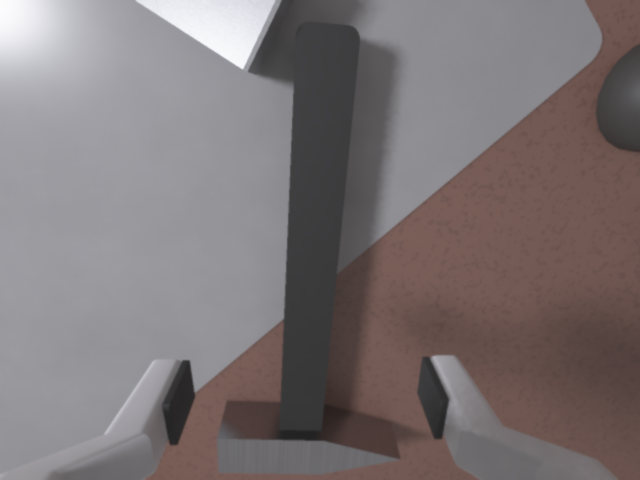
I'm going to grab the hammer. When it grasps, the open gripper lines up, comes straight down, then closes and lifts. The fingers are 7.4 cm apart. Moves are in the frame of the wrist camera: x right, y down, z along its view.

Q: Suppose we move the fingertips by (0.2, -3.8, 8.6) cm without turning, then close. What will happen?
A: It swings in the fingers, since they grip too far from its center of mass.
